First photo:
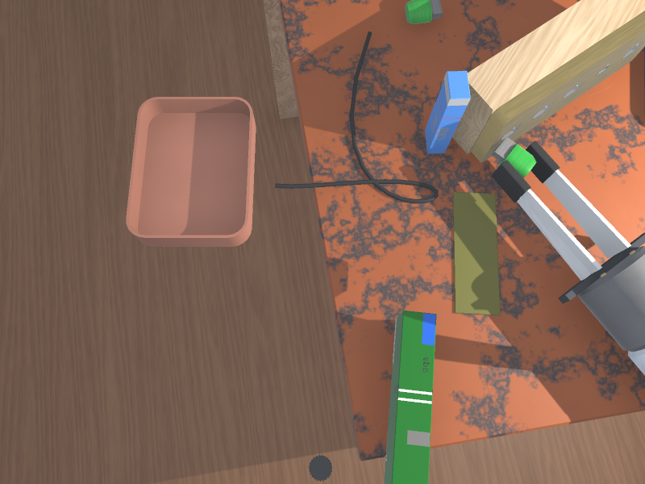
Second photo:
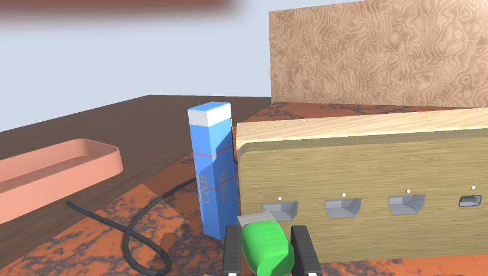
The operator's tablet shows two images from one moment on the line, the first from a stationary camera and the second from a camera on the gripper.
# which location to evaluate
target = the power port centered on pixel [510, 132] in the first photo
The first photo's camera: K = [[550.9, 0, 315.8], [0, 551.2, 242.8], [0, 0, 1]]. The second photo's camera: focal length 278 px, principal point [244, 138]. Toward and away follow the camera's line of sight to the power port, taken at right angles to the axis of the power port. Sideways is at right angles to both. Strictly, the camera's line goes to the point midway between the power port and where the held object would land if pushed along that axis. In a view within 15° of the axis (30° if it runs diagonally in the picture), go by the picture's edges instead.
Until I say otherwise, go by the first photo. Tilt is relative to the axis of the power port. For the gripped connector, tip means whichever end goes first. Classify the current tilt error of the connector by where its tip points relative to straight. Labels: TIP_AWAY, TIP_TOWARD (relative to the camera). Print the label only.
TIP_TOWARD

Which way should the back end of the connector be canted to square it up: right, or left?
It should be canted left.

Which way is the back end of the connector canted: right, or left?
It's canted right.

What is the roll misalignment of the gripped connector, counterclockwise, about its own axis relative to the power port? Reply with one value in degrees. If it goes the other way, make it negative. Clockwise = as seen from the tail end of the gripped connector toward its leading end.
-3.7
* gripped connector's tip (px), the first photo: [497, 146]
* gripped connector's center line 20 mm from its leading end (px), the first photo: [516, 160]
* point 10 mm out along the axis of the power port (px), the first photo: [517, 141]
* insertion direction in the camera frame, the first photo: [-0.57, -0.78, 0.24]
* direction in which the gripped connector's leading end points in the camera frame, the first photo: [-0.77, -0.62, 0.11]
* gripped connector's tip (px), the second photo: [253, 221]
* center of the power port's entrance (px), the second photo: [280, 211]
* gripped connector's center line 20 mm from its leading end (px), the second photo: [265, 245]
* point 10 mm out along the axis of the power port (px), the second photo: [282, 221]
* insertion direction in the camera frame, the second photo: [0.00, -0.32, 0.95]
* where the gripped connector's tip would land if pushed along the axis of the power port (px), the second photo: [253, 218]
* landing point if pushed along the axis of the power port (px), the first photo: [495, 144]
